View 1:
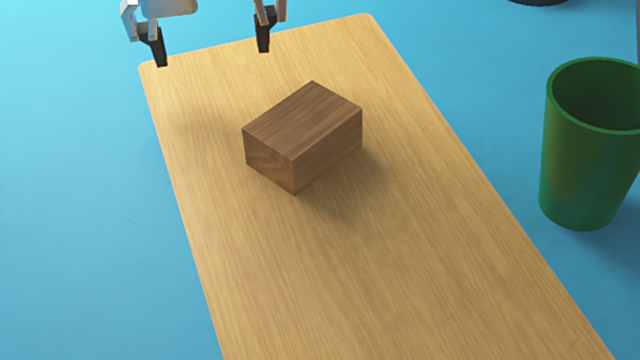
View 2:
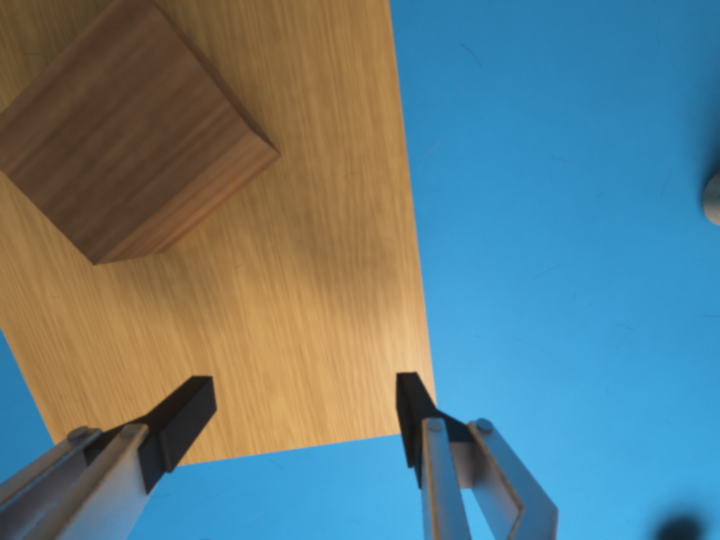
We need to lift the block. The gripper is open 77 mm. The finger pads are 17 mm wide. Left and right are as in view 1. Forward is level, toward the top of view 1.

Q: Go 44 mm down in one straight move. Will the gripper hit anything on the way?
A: Yes
